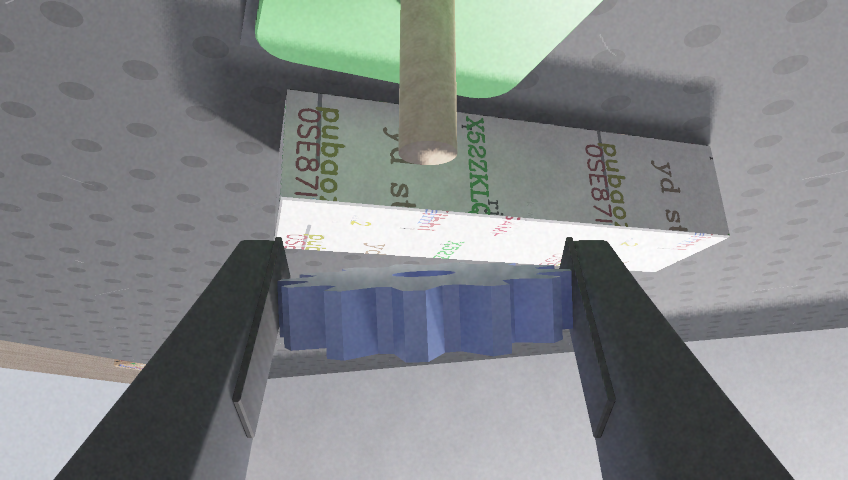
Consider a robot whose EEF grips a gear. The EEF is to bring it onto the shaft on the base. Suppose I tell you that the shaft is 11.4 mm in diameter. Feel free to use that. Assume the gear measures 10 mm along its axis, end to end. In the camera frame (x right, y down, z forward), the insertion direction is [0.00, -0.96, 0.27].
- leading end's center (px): [423, 273]
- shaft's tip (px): [427, 153]
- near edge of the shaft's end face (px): [428, 140]
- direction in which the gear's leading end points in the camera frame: [-0.04, -1.00, -0.03]
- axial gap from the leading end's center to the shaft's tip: 23.6 mm
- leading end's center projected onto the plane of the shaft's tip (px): [423, 155]
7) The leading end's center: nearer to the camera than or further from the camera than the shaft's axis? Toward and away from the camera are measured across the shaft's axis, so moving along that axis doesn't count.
further
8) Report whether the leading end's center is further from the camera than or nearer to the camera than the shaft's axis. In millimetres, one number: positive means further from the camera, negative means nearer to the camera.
+0.7
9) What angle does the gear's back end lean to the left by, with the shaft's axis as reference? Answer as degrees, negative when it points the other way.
-2
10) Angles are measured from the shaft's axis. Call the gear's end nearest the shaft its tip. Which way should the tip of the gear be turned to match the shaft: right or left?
Right
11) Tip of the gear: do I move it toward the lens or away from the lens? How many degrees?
Away from the lens, 18°
